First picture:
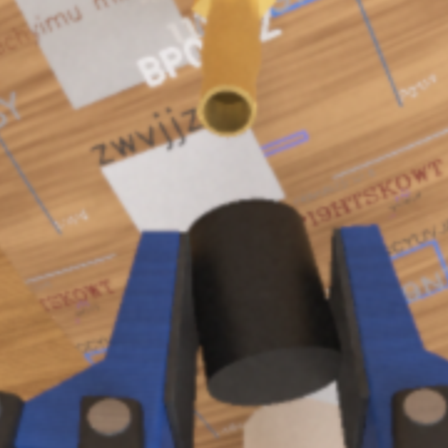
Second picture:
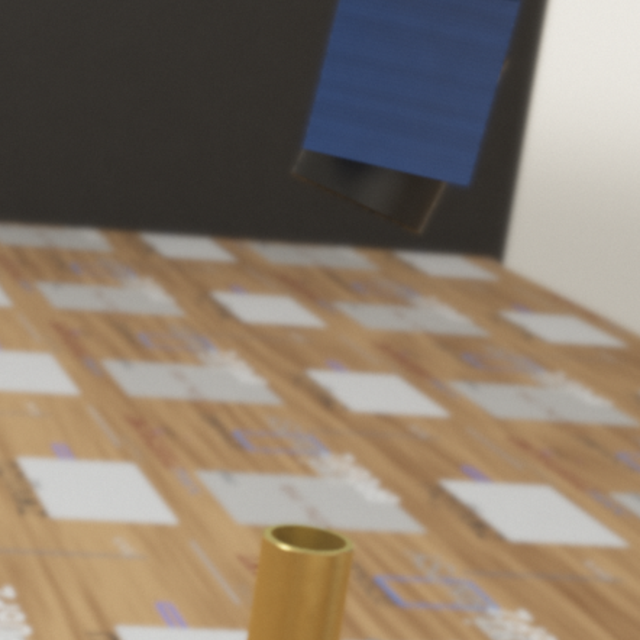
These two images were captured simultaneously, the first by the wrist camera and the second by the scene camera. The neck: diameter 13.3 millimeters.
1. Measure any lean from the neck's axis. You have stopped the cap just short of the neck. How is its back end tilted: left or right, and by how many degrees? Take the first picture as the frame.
Right, 10°
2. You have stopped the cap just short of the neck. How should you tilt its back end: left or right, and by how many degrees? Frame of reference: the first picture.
Left, 10°
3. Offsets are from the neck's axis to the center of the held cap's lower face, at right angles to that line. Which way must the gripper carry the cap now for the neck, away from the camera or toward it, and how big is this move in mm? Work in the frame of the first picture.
Away from the camera, 1 mm.
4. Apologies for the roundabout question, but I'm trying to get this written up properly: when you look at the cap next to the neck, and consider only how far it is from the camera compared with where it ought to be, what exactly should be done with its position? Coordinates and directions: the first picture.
Move it farther from the camera
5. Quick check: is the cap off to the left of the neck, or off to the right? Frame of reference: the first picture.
It's off to the right.
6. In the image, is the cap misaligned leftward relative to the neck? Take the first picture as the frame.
No
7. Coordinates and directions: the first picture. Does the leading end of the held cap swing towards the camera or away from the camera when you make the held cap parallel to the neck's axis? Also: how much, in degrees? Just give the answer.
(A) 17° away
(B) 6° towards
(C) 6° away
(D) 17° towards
A
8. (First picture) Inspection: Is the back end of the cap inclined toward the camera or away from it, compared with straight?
The back end is inclined 17° away from the camera.
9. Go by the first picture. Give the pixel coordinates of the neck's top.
(227, 112)
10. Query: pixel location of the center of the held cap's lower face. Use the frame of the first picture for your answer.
(244, 235)
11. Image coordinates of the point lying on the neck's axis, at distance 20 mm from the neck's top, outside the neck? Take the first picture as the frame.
(224, 155)
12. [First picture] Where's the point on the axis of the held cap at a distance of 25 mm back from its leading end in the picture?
(275, 371)
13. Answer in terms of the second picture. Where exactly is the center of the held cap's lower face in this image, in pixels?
(354, 204)
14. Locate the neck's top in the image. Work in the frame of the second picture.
(308, 538)
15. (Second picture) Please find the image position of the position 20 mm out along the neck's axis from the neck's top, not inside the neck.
(329, 405)
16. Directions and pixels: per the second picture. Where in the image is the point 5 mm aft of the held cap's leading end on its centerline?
(371, 171)
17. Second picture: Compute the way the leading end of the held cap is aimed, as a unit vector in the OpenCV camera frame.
[-0.42, 0.89, 0.17]
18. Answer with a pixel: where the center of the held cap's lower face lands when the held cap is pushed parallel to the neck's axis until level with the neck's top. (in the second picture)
(304, 528)
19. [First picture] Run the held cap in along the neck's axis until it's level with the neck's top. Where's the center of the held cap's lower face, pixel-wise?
(245, 108)
